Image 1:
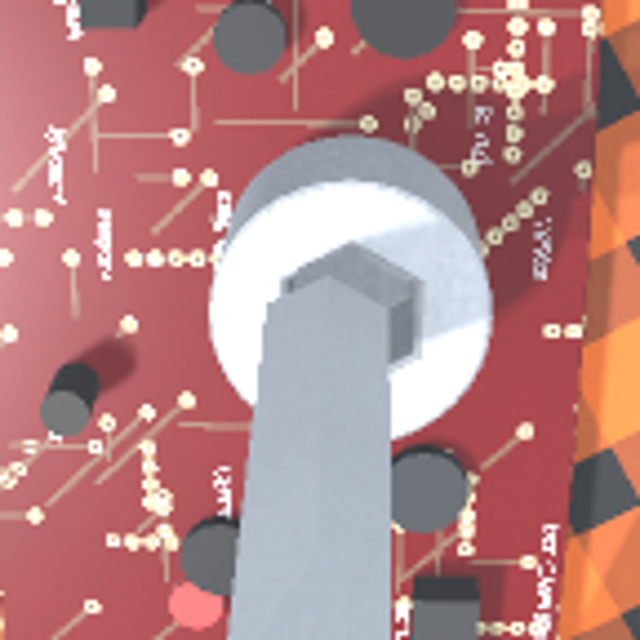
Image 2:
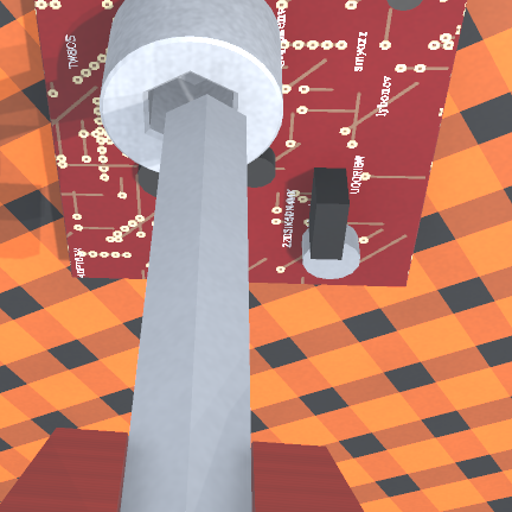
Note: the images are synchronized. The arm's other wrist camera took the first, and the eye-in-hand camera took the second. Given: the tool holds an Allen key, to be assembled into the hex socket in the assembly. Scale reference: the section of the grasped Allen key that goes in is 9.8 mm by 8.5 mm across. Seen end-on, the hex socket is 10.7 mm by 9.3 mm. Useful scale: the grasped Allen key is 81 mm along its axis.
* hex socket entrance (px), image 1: (350, 319)
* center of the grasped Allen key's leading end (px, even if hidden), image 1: (325, 332)
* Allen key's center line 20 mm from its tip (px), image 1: (316, 511)
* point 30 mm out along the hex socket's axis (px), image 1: (345, 518)
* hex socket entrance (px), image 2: (190, 113)
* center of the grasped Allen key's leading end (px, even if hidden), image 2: (205, 131)
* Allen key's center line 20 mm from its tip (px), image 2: (199, 242)
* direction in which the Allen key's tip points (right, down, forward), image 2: [0.10, -0.56, 0.82]
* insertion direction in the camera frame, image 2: [0.09, -0.70, 0.71]
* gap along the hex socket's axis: 2.8 mm
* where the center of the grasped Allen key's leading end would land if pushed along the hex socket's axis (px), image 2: (205, 114)
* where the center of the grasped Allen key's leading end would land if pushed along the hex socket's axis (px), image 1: (326, 317)
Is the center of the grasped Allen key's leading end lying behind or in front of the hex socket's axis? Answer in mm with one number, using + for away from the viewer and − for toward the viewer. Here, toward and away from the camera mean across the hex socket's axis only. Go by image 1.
0.0
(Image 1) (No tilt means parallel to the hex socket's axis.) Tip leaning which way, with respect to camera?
Toward the camera.
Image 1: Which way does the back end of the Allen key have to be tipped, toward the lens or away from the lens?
Toward the lens
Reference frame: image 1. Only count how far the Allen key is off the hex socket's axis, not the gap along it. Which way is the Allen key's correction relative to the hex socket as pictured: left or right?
Right
